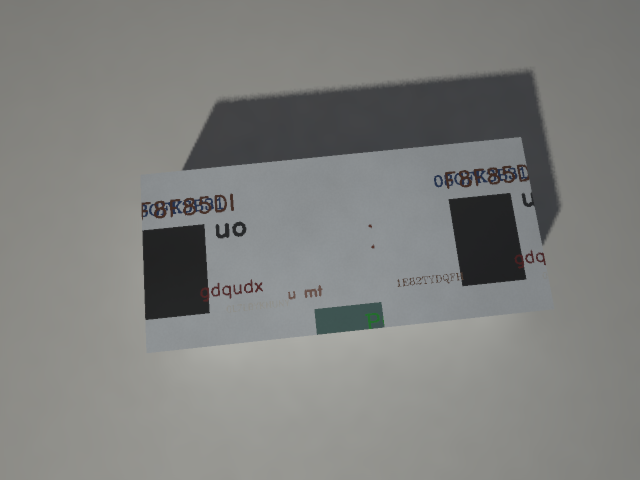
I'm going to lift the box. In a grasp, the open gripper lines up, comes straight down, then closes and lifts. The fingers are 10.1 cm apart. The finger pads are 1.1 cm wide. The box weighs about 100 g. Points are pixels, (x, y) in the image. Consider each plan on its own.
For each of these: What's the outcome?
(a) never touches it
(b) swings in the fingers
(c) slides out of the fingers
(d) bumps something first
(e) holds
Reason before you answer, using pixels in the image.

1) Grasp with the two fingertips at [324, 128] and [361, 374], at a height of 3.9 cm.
Way in: clear.
Between the pads: nothing. They close 0.8 cm short of it.
Answer: a

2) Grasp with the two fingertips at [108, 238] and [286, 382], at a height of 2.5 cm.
Way in: clear.
The fingers overlap it by 0.6 cm from their tips.
They meet a corner or a slope.
That's too steep for friction to hold.
Answer: c

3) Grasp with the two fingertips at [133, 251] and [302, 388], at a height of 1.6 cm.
Way in: clear.
The fingers overlap it by 1.5 cm from their tips.
They meet a corner or a slope.
That's too steep for friction to hold.
Answer: c
